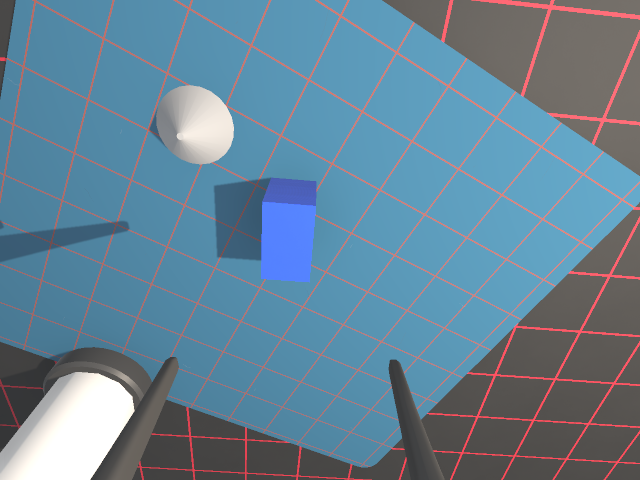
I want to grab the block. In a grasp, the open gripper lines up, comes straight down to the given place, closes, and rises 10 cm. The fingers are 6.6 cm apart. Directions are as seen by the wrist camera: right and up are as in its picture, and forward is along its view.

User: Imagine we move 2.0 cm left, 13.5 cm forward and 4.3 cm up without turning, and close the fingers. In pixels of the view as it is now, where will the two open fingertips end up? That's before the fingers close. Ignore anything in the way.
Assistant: (224, 232) and (322, 234)

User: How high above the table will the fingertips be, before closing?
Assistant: 2.7 cm

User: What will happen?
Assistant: It's held firmly, and lifts cleanly.
